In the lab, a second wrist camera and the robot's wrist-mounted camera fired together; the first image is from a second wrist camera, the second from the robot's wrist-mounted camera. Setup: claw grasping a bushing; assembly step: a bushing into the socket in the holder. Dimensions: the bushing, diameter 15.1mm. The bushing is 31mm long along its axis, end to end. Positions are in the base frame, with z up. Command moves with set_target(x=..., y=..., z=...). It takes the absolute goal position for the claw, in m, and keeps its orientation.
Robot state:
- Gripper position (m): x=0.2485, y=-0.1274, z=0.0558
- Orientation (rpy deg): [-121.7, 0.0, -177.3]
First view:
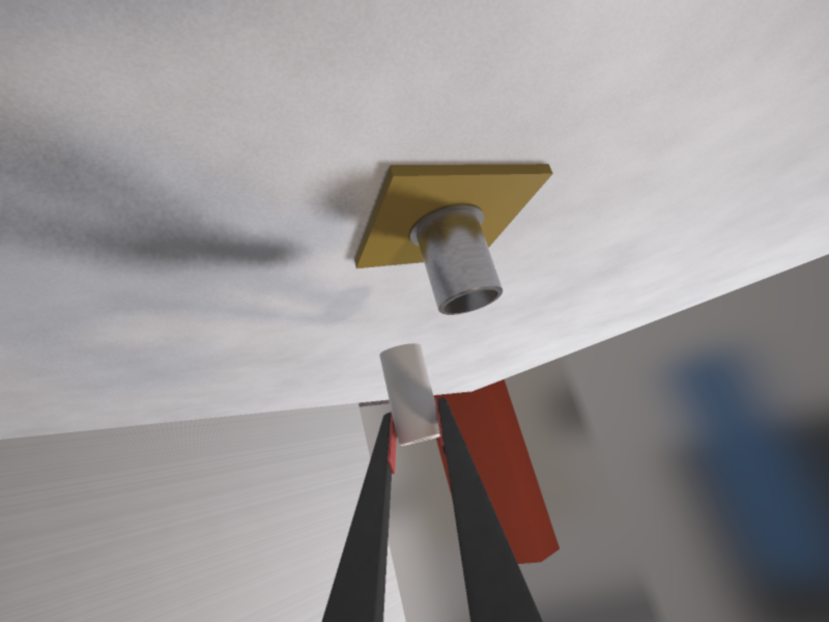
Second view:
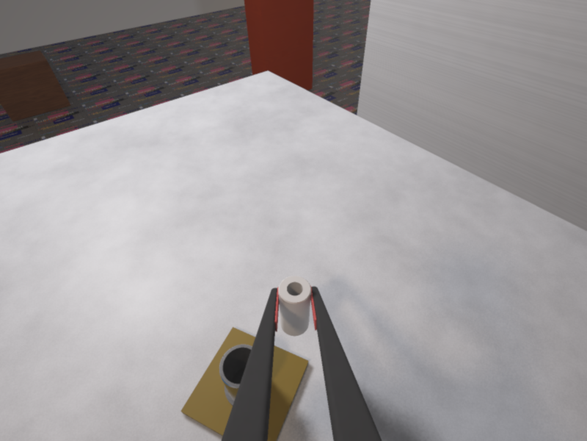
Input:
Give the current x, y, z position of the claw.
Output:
x=0.2485, y=-0.1274, z=0.0558
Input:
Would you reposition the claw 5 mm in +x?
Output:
set_target(x=0.2535, y=-0.1274, z=0.0558)
